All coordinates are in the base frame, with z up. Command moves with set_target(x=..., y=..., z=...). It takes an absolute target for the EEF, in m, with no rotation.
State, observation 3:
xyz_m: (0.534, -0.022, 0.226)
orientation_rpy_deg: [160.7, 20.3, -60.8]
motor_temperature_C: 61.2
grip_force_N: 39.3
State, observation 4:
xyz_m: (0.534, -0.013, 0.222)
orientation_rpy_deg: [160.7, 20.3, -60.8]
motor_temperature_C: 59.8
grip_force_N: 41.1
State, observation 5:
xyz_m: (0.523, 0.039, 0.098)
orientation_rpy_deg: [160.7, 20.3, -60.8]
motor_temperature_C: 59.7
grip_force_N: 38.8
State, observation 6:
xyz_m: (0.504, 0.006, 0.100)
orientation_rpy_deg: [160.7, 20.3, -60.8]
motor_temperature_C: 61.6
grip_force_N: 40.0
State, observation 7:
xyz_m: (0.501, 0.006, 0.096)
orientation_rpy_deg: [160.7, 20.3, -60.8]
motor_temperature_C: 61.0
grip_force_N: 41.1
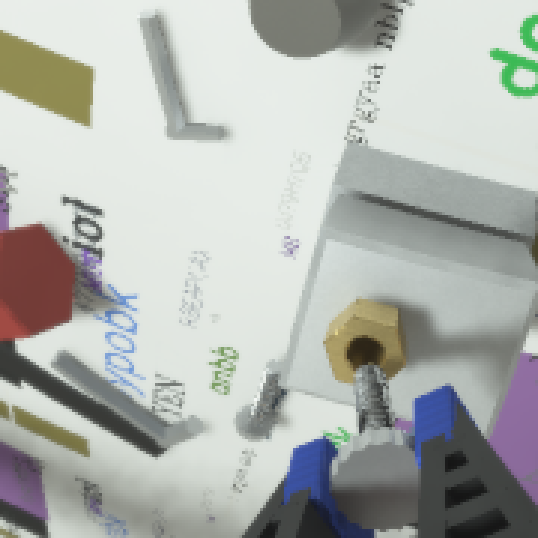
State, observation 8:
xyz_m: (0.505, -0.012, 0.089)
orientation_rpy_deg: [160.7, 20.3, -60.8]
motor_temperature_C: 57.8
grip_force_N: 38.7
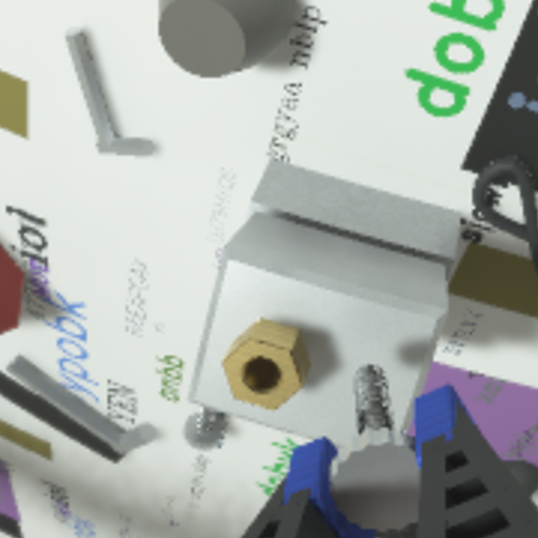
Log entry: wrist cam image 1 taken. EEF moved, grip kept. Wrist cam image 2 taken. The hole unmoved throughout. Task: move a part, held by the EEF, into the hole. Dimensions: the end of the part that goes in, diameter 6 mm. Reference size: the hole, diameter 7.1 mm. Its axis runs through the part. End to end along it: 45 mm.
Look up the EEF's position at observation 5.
(0.523, 0.039, 0.098)
